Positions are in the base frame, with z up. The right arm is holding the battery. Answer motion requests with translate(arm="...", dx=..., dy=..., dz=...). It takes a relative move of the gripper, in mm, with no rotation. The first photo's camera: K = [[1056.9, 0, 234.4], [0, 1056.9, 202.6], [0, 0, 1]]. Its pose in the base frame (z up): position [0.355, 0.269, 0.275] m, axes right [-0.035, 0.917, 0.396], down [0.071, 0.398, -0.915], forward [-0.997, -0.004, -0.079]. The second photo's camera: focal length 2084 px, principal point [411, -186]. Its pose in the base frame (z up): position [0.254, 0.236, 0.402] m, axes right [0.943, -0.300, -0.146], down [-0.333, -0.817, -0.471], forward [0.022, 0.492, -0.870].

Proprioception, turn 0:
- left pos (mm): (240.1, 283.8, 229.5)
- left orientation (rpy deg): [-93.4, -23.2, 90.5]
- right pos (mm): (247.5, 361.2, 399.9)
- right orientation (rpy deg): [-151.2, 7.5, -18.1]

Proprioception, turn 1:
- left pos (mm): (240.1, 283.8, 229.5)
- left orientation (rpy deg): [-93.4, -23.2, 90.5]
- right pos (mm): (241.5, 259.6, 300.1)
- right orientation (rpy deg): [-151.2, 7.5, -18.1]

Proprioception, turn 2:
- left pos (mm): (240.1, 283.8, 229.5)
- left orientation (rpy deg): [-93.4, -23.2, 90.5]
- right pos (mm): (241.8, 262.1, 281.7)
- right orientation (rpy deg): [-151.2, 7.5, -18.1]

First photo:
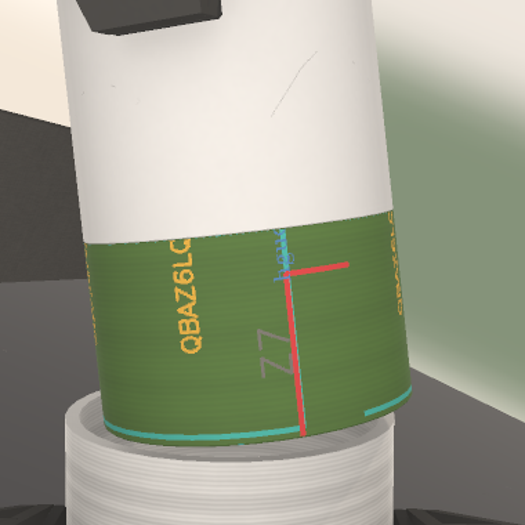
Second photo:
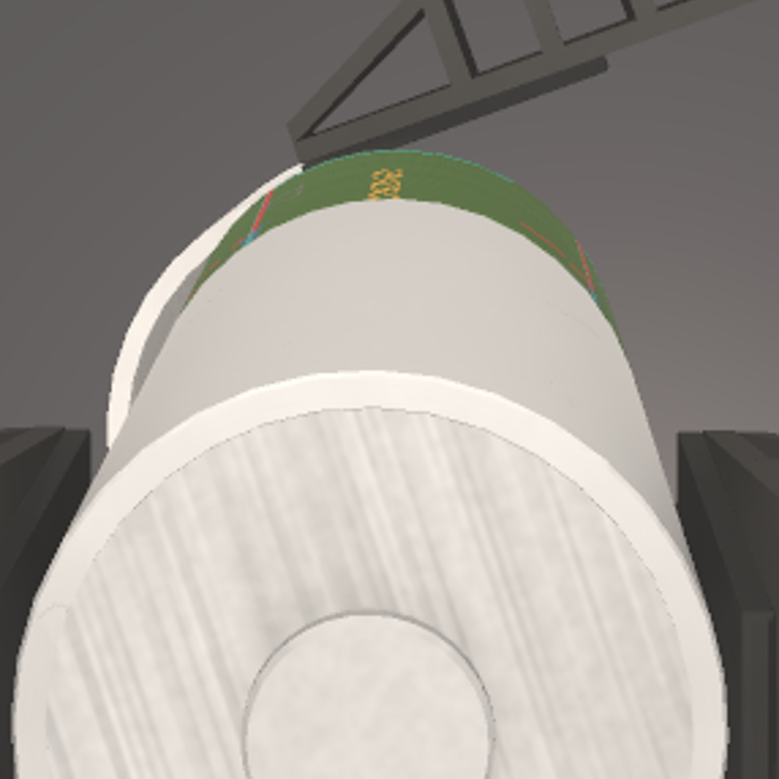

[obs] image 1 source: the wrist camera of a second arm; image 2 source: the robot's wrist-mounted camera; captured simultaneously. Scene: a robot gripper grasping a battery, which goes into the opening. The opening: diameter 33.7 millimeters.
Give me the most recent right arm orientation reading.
[-151.2, 7.5, -18.1]
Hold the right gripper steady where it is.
translate(arm="right", dx=0.0, dy=0.0, dz=0.0)
